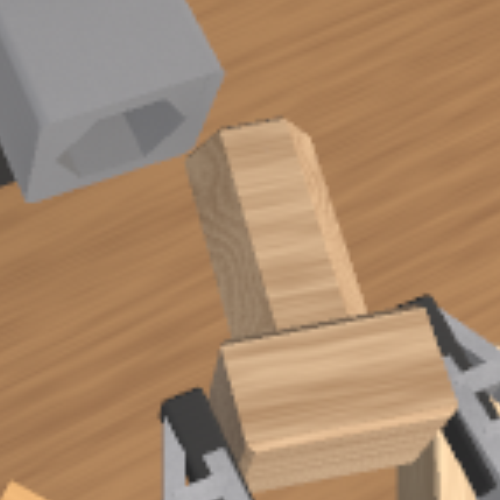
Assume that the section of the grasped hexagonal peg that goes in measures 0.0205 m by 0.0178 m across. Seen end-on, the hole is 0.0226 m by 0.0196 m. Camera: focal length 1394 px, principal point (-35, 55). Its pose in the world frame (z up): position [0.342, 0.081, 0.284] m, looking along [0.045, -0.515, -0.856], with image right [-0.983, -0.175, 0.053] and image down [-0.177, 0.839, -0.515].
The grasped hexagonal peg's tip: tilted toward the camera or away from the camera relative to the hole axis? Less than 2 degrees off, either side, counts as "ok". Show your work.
If it were straight, the grasped hexagonal peg would be seen about 70° from end-on
It's seen about 66° from end-on
Its rear end leans 70 - 66 = 4° toward the camera, so its tip points away from the camera
Answer: Away

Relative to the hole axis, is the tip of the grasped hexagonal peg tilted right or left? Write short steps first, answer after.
Tip at (245, 145)
50 mm back along its center line: (338, 457)
If it were straight, that would be at (402, 440)
The difference has a component of 65.2 px left
At about 7.1 px/mm, that's 65.2 / 7.1 = 9.2 mm
Its rear end leans asin(9.2 / 50) = 11° that way, so its tip points right
Answer: Right

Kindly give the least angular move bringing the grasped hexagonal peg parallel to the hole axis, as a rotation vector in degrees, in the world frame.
[0, 0, 11]

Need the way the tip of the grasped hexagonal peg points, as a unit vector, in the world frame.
[0.33, -0.94, 0.01]

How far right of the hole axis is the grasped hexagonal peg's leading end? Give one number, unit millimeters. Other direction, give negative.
16.9

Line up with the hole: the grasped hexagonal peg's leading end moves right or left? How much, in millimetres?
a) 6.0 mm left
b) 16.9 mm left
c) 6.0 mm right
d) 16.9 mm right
b

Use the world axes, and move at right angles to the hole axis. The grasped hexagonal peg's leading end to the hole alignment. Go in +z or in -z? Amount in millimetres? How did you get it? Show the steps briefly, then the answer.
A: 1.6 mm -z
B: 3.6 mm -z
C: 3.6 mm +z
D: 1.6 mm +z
Move right ≈ -16.9 mm, along [-0.80, -0.47, 0.37]
Move away from the camera ≈ -10.6 mm, along [-0.32, -0.19, -0.93]
z: -16.9 × 0.37 + -10.6 × -0.93 = 3.6 mm
Answer: C

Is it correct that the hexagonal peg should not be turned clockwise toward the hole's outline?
No

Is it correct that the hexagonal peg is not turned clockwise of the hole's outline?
Yes

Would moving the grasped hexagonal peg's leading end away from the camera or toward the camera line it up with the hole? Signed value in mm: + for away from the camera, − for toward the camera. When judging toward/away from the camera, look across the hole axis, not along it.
-10.6

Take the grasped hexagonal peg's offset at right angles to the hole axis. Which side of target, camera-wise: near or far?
Far.

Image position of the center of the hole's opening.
(121, 139)

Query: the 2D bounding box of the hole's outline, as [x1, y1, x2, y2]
[58, 101, 184, 175]

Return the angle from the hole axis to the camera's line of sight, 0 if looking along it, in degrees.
68 degrees

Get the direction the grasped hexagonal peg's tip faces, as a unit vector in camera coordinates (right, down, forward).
[-0.16, -0.85, 0.50]

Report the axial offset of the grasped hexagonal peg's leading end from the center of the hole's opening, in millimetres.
5.9 mm

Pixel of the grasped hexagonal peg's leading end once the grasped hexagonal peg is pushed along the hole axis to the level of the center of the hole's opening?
(229, 114)
